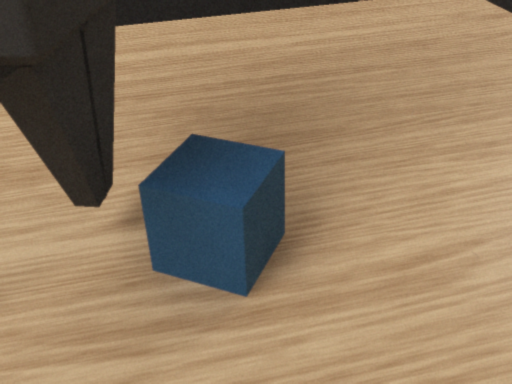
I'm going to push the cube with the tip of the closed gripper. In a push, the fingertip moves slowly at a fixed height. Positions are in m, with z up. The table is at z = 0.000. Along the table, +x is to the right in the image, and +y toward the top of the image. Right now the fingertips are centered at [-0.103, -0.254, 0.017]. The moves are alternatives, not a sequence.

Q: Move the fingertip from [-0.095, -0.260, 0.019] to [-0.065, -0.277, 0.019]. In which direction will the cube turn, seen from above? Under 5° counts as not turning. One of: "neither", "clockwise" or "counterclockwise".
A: counterclockwise

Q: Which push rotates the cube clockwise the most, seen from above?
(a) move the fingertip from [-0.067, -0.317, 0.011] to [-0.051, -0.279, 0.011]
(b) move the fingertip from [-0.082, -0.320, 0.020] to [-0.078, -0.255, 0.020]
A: (b)

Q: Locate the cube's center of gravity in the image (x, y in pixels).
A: [218, 211]

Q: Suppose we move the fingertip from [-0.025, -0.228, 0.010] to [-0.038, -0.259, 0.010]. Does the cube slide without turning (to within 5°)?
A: No.

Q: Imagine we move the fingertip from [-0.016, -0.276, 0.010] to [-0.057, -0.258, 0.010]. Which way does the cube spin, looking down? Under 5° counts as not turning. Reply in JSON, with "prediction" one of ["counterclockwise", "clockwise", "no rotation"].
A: {"prediction": "counterclockwise"}

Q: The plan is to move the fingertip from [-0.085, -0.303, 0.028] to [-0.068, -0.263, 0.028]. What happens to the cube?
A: It slides, and turns clockwise by about 40° (seen from above).
